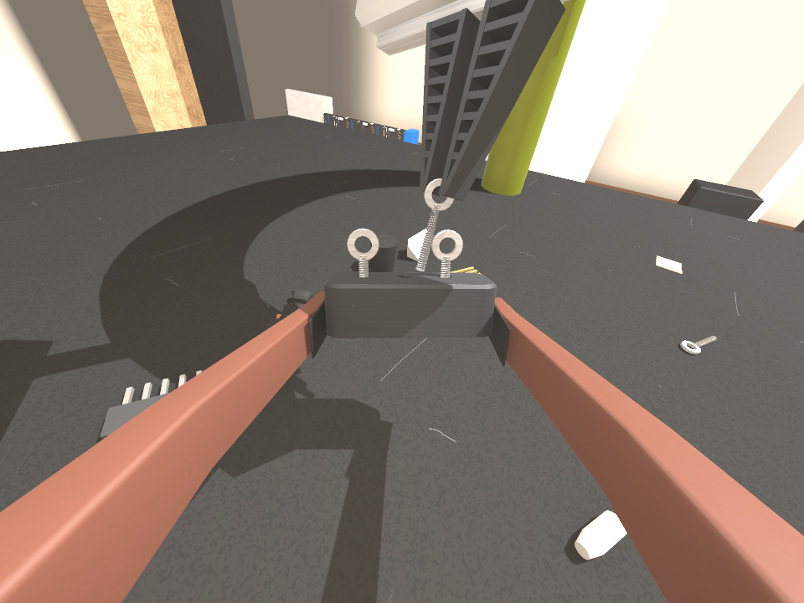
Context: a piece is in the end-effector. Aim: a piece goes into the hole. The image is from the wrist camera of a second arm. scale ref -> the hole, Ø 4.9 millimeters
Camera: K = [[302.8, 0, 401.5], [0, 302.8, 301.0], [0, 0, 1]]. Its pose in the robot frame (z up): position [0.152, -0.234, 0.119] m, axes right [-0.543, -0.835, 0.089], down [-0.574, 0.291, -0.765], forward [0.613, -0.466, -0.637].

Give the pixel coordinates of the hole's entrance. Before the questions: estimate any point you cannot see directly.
x=404, y=276

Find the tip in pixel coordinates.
x=419, y=270

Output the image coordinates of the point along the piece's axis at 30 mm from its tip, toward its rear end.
x=438, y=198

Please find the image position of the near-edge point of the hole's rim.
x=404, y=277

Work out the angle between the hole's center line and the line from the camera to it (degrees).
77.0°

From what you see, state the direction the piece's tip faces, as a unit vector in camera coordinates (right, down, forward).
[-0.23, 0.93, 0.30]

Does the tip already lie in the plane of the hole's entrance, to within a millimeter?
Yes

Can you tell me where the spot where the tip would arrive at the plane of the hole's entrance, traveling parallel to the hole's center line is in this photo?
x=419, y=271

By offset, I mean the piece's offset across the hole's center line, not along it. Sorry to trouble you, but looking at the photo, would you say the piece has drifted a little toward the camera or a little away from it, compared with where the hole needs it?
away

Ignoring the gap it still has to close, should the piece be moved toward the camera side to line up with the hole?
Yes

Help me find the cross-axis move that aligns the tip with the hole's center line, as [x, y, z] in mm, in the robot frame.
[-3.5, 10.5, 3.0]

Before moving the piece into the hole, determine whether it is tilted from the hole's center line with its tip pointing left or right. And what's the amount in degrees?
Left, 12.2°

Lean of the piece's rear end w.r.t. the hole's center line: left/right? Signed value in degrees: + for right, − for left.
12.2

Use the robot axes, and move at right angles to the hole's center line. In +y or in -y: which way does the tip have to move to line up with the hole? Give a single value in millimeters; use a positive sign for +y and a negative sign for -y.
10.5

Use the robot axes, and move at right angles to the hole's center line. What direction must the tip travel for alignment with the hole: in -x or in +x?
-x

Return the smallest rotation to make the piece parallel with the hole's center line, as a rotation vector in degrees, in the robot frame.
[-9, 7, 5]

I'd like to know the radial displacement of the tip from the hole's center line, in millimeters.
11.4 mm
